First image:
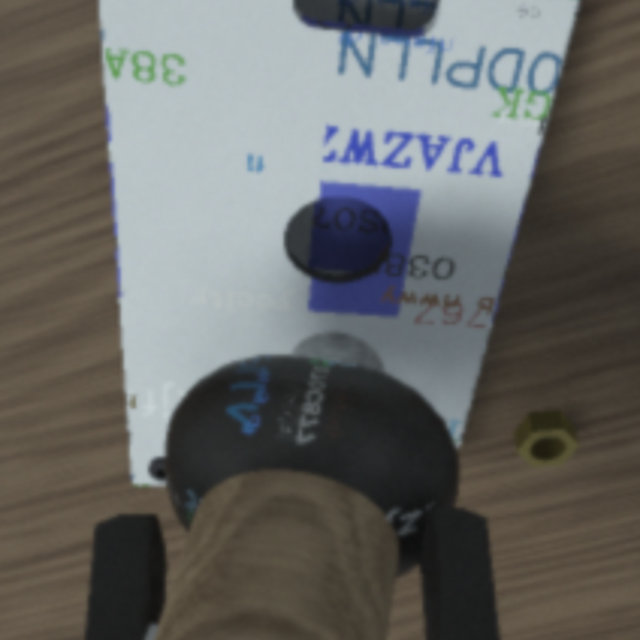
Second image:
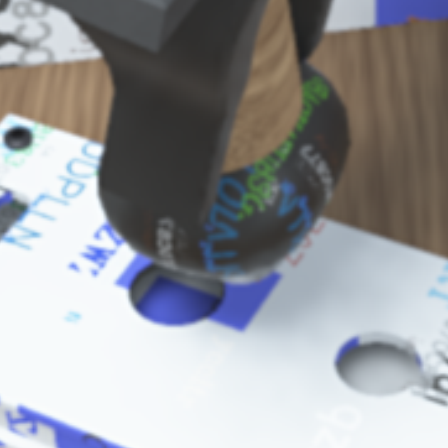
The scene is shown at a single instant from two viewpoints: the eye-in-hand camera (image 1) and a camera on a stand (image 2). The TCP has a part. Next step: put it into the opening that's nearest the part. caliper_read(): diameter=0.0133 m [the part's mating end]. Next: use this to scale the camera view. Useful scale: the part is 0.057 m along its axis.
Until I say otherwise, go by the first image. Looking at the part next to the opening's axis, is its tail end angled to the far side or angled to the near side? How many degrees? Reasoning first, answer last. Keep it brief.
If it were straight, the part would be seen about 44° from end-on
It's seen about 42° from end-on
Its tail end leans 44 - 42 = 2° to the near side, so its tip points to the far side
=> 2 degrees to the near side

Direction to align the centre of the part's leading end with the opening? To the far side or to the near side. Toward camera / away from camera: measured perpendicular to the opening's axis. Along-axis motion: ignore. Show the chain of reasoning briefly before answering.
The first image: tip at (337, 368), opening at (337, 241)
The second image: tip at (243, 248), opening at (176, 290)
Let g be the gap along the axis, d the offset away from the first image's camera, and s the offset to the right in the first image
s ≈ -0.5 mm
In the first image it looks 17.0 mm out along the axis: 0.61 g + 0.8 d = 17.0
In the second image it looks 5.4 mm out along the axis: 0.7 g - 0.31 d + 0.64 s = 5.4
Solving: g = 13.1 mm, d = 11.2 mm
=> near side

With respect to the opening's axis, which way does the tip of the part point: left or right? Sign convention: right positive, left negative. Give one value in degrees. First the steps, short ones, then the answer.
Tip at (337, 368)
30 mm back along its center line: (297, 536)
If it were straight, that would be at (341, 545)
The difference has a component of 43.0 px left
At about 8.61 px/mm, that's 43.0 / 8.61 = 5.0 mm
Its tail end leans asin(5.0 / 30) = 10° that way, so its tip points right
=> 10
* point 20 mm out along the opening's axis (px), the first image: (340, 340)
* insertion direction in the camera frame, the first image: [-0.05, -0.74, 0.67]
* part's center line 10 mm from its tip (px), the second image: (234, 204)
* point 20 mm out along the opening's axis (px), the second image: (169, 192)
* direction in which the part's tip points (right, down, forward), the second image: [0.16, 0.68, 0.72]
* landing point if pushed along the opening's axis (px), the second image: (246, 311)
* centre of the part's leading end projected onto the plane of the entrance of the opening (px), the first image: (335, 305)
